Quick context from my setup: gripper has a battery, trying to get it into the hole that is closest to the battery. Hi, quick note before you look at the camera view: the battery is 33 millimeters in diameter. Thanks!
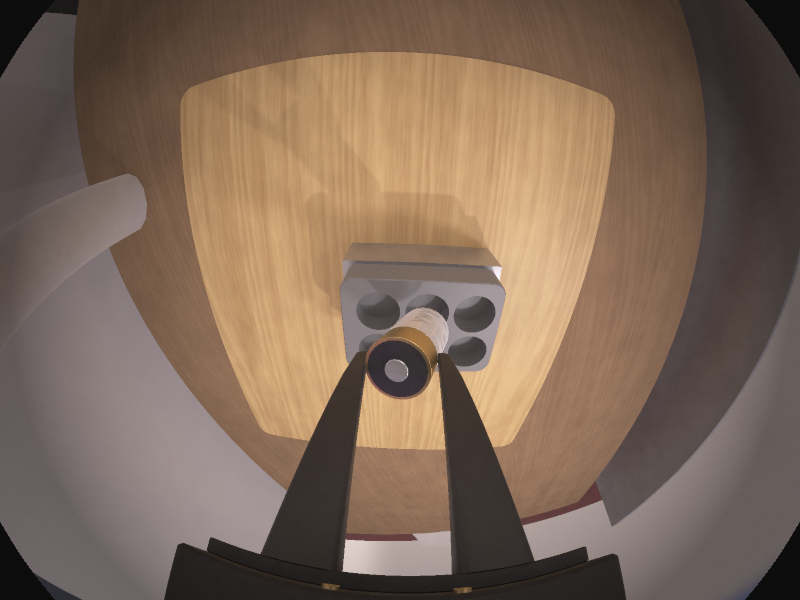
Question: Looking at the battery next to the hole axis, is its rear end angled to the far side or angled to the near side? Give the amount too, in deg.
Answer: near side, 20°

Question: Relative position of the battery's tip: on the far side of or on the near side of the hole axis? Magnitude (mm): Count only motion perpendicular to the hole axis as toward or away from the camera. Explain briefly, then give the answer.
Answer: Leading end at x=424, y=331, hole at x=427, y=313
Gap along the axis ≈ 27.6 mm
Pushed straight in, it lands at x=422, y=309
Its miss has a component of 4.2 px to the near side
Scale that way ≈ 1.13 px/mm
Offset = 4.2 / 1.13 = 3.7 mm
Answer: near side, 3.7 mm

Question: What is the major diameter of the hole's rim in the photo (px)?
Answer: 44 px

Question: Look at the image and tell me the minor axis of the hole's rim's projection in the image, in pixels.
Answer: 37 px

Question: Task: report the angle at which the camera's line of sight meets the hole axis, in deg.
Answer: 33°

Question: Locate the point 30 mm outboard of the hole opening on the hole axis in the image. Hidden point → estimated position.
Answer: x=429, y=337

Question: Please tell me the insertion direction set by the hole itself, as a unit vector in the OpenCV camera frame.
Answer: [0.02, -0.49, 0.87]

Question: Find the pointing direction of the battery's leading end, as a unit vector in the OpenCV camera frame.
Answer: [0.29, -0.19, 0.94]
